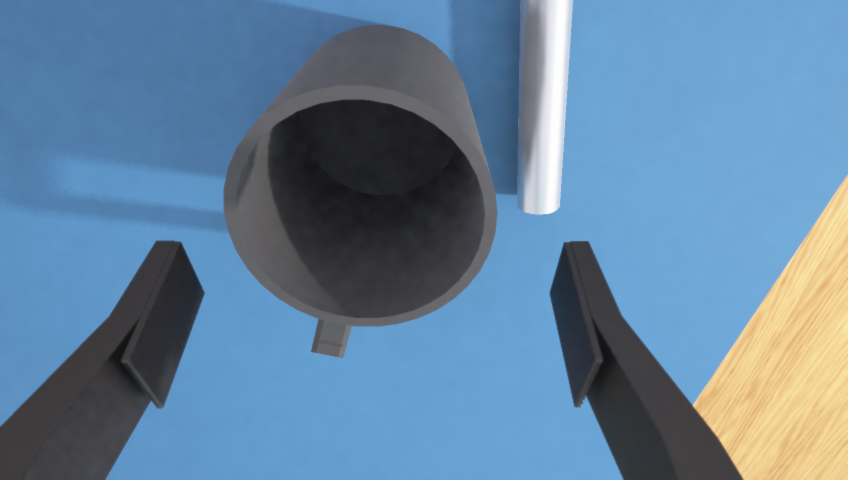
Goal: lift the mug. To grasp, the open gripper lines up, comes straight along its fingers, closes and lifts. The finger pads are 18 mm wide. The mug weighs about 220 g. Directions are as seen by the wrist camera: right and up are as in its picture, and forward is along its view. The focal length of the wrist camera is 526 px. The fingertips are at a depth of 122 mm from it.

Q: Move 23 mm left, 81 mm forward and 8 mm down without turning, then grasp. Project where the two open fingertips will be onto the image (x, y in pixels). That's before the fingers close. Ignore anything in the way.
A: [226, 276] and [443, 276]

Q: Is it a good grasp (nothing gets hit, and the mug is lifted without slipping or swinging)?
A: Yes
